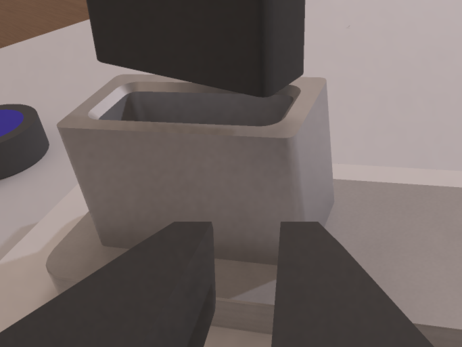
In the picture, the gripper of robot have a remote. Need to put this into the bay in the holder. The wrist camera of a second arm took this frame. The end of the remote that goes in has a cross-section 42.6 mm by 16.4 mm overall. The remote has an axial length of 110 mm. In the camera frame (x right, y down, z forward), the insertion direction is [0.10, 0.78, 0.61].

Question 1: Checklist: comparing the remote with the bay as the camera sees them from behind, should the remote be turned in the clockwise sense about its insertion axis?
No
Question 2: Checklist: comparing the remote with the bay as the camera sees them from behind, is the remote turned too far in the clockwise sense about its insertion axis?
Yes
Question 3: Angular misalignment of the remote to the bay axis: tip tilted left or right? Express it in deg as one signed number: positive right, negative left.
-7
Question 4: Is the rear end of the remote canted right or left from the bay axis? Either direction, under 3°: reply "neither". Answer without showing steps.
Right
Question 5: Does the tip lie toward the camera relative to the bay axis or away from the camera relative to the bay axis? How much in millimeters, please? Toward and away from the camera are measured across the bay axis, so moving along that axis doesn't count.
6 mm toward
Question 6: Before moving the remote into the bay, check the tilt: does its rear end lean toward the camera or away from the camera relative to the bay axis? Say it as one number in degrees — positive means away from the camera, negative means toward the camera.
1
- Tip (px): x=198, y=66
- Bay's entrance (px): x=193, y=101
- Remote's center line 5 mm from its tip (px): x=196, y=42
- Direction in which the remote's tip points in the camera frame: [-0.01, 0.81, 0.59]
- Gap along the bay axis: 10 mm
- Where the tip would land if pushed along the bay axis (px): x=207, y=111
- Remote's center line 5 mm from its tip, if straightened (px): x=193, y=42
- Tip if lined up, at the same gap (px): x=184, y=58
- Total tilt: 7°
